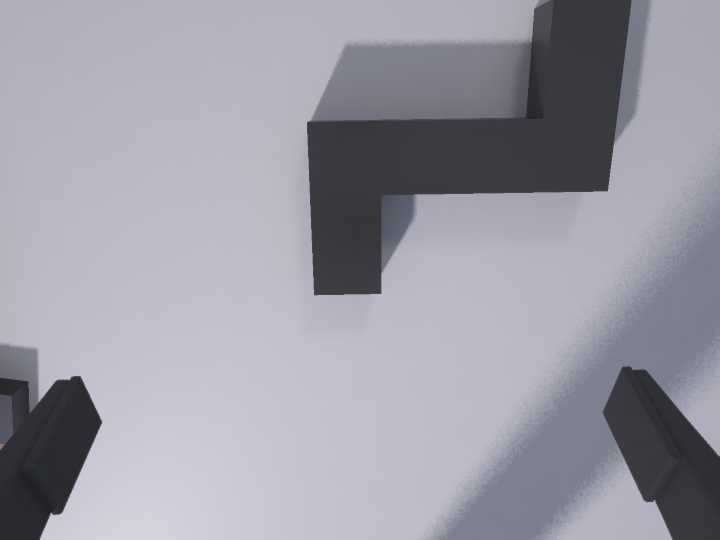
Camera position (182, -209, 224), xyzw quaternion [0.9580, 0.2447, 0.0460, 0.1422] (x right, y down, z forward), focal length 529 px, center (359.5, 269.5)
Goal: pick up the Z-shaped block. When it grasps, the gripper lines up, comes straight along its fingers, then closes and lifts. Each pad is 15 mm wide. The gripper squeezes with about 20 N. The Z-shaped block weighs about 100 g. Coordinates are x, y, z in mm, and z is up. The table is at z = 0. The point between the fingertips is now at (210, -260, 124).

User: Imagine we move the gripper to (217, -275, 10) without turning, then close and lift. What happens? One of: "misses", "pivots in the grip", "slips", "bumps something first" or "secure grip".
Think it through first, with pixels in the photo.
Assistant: Open fingertips: (219, 293) and (476, 289)
Their height above the table: 10 mm
Way in: clear.
The fingers overlap it by 9 mm from their tips.
Width at the pads: 27 mm
Once gripped, the pads press on it head-on.
Weight: about 100 g
Center of mass: (455, 155)
The pads can hold that.
Answer: secure grip
